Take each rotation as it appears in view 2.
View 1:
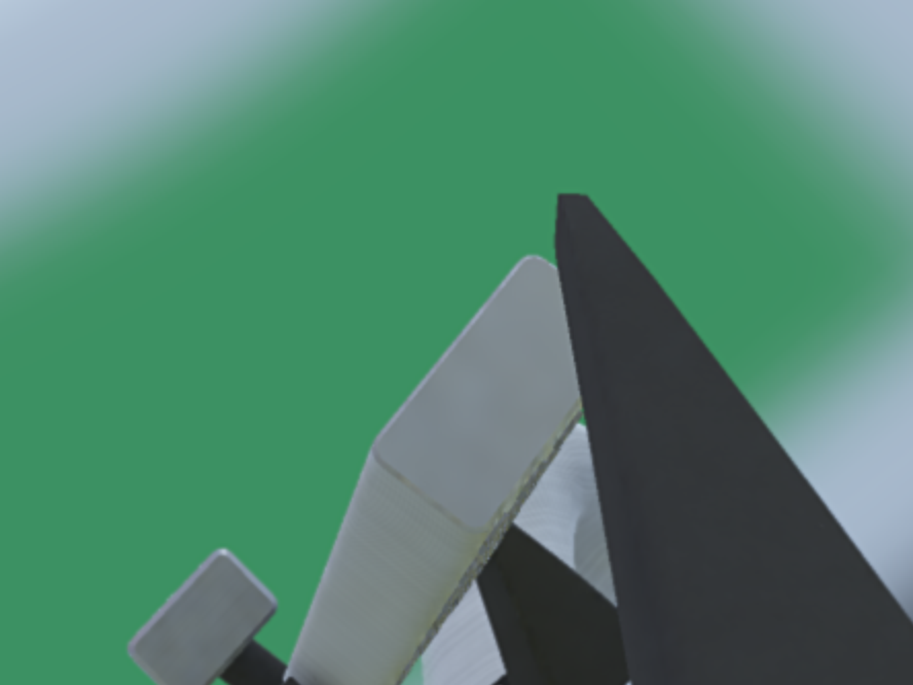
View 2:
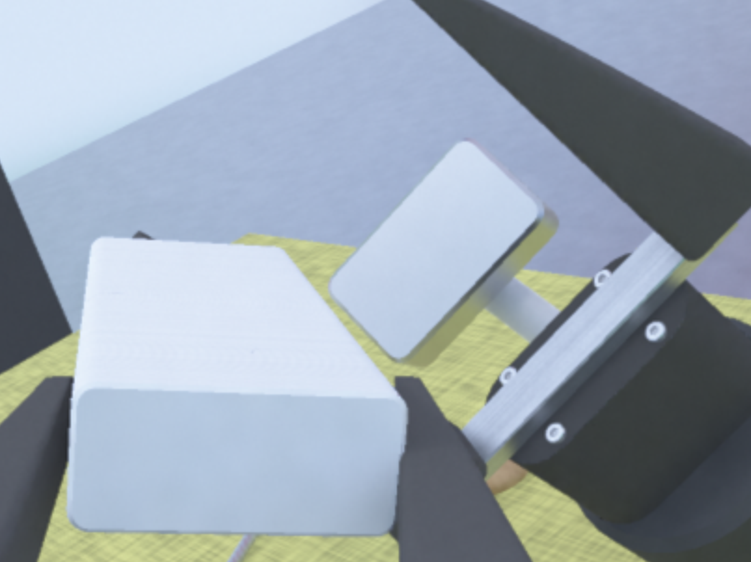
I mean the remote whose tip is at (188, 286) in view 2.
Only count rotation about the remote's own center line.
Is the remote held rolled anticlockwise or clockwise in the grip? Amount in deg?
5° clockwise
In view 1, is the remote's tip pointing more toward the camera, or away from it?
Toward
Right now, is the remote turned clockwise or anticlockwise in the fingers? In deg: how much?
5° clockwise
